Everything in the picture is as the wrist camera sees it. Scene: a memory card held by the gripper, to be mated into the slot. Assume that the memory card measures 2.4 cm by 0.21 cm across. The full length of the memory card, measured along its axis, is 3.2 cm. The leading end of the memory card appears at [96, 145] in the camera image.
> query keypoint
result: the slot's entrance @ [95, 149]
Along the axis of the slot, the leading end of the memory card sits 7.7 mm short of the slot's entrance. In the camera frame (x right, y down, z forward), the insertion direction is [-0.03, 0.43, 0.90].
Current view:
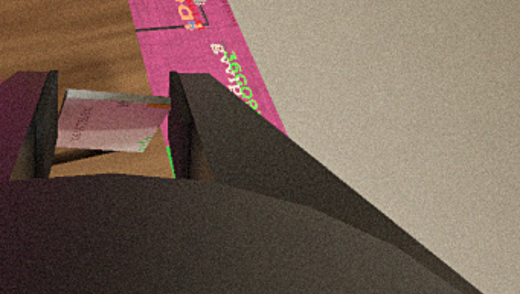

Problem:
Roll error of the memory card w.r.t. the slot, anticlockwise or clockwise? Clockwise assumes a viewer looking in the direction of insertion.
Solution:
clockwise

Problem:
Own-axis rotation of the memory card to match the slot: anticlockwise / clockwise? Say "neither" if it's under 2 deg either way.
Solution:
anticlockwise

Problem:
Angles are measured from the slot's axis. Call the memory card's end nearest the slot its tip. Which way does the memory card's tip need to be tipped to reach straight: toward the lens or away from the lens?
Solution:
Away from the lens, by 2°.

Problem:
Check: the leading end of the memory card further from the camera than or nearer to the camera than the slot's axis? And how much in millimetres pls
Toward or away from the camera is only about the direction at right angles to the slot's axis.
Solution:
nearer, 1.3 mm

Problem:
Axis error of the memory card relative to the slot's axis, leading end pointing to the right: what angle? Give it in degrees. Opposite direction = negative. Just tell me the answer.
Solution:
-10

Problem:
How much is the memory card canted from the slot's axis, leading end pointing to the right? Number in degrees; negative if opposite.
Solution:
-10

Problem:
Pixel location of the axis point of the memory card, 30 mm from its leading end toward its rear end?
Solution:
[118, 100]

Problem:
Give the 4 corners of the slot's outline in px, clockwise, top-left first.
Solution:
[46, 153], [141, 133], [144, 145], [49, 166]

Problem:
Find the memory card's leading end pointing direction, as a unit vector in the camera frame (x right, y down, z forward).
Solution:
[-0.21, 0.47, 0.86]

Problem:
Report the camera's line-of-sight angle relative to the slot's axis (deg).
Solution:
17 deg

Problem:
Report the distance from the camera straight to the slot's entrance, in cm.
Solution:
21.5 cm

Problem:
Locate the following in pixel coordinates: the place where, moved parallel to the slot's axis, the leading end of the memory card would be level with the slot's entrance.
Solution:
[97, 154]
